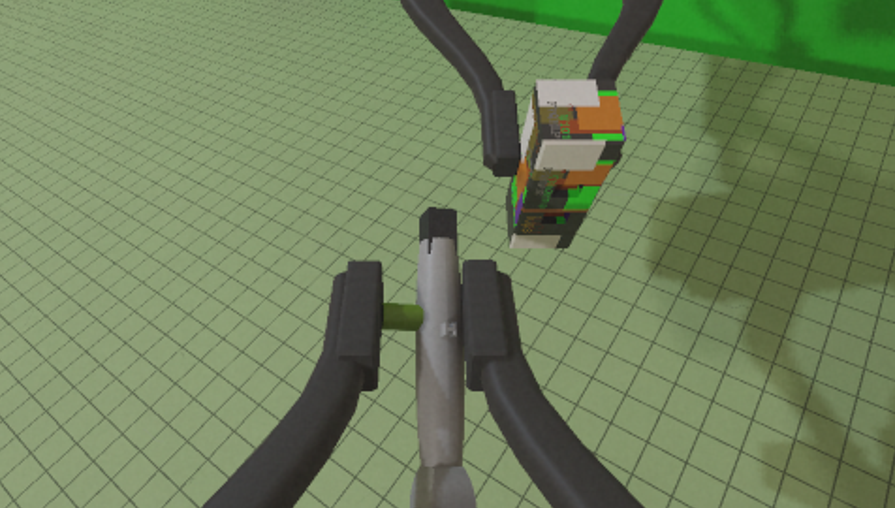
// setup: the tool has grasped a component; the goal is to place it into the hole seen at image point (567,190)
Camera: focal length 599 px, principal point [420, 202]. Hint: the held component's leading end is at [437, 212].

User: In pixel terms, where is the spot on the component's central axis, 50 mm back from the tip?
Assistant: [441, 504]

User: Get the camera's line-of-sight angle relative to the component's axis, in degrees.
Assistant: 70°

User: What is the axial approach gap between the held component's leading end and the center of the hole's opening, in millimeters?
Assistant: 15.0 mm

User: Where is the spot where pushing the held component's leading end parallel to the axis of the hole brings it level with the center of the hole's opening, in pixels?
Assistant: [436, 146]

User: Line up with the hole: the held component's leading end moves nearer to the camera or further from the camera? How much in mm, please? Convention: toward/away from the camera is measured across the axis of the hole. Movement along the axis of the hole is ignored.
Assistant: Further, 23.1 mm

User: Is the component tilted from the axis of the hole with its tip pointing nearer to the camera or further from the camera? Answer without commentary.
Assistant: Nearer

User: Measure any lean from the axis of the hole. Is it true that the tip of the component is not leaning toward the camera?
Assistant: No

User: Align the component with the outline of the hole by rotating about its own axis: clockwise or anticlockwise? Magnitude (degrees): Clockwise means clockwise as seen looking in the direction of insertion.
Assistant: Can't tell exactly from this view: somewhere between 7° anticlockwise and 38° anticlockwise. A closer look or another angle would help.

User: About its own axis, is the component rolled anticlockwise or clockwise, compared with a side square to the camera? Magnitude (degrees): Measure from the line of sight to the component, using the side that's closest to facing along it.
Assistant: Unclear from this view: somewhere between 30° clockwise and 0°. A closer look or another angle would help.

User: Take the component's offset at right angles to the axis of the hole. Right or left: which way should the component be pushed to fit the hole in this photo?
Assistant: It should be pushed to the right.

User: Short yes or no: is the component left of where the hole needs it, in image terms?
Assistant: Yes

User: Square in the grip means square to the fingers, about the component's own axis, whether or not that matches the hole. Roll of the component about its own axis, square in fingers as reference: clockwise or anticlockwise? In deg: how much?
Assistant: Can't tell exactly from this view: probably between 30° clockwise and 1° anticlockwise. A closer look or another angle would help.

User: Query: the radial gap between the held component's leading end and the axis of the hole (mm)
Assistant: 35.6 mm
